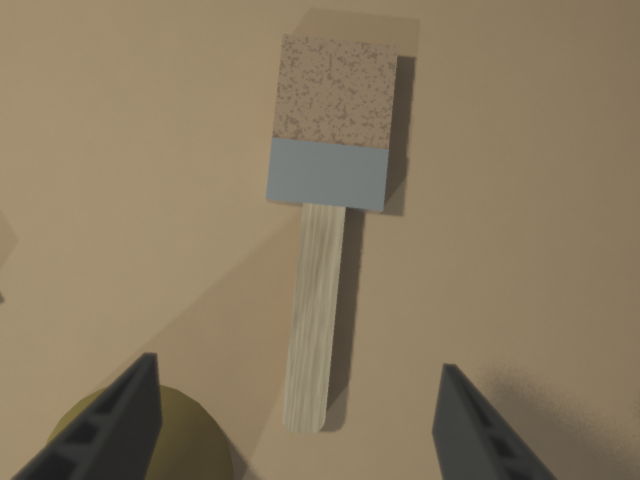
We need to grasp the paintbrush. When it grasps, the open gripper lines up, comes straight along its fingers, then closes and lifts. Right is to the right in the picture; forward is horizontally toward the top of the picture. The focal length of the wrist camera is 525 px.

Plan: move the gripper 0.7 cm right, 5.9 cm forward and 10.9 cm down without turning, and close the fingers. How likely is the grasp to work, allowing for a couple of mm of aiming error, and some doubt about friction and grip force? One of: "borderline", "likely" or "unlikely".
borderline
